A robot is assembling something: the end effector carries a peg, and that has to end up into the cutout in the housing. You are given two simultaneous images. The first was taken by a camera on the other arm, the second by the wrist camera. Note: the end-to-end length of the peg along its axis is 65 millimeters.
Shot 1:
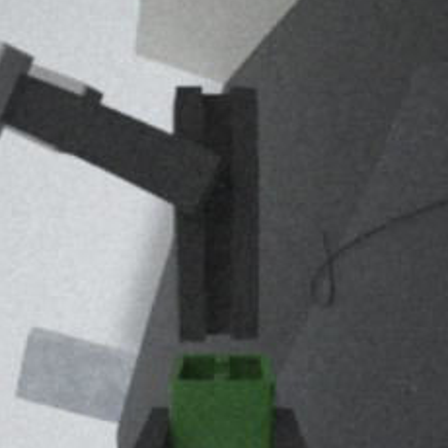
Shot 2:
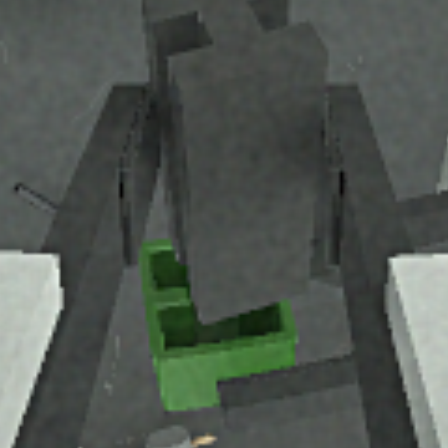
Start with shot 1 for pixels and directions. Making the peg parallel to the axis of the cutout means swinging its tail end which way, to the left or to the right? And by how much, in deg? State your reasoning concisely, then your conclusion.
Tip at [214, 331]
50 mm back along its center line: [212, 150]
If it were straight, that would be at [213, 150]
The difference has a component of 0.7 px to the left
At about 3.7 px/mm, that's 0.7 / 3.7 = 0.2 mm
Its tail end leans asin(0.2 / 50) = 0° that way
=> 0°

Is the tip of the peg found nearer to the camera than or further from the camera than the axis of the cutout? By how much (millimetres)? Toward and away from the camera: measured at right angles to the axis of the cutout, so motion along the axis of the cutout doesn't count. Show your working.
Shot 1: tip at [214, 331], cutout at [222, 367]
Shot 2: tip at [236, 265], cutout at [214, 289]
Let g be the gap along the axis, d the offset away from shot 1's camera, and s the offset to the right in shot 1
s ≈ -2.2 mm
In shot 1 it looks 9.9 mm out along the axis: 0.96 g + 0.3 d = 9.9
In shot 2 it looks 4.7 mm across the axis (right is positive): -0.99 d - 0.11 s = 4.7
Solving: g = 11.7 mm, d = -4.5 mm
=> 4.5 mm nearer

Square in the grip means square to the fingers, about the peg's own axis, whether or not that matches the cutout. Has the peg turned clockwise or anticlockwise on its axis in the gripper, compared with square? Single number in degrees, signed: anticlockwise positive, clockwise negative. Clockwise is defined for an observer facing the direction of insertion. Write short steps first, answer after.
Across its tip, its midline runs from [177, 333] to [250, 330]
Square in the fingers, that would run from [179, 330] to [251, 333]
So it's rolled about 20° anticlockwise
=> +20

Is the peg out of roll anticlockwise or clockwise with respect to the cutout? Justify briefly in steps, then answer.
Across its tip, its midline runs from [177, 333] to [250, 330]
Matched to the cutout, that would run from [177, 331] to [251, 331]
So it's rolled about 9° anticlockwise
=> anticlockwise

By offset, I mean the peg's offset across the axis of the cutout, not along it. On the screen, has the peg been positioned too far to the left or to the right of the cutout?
It has been positioned too far to the left.

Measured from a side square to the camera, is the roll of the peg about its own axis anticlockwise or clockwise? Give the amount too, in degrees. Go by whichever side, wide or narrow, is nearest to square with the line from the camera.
7° anticlockwise
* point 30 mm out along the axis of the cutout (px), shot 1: [222, 265]
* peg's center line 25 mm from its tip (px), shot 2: [235, 191]
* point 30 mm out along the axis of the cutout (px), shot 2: [207, 207]
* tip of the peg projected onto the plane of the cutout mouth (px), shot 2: [238, 294]
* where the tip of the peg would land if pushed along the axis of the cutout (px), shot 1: [214, 371]
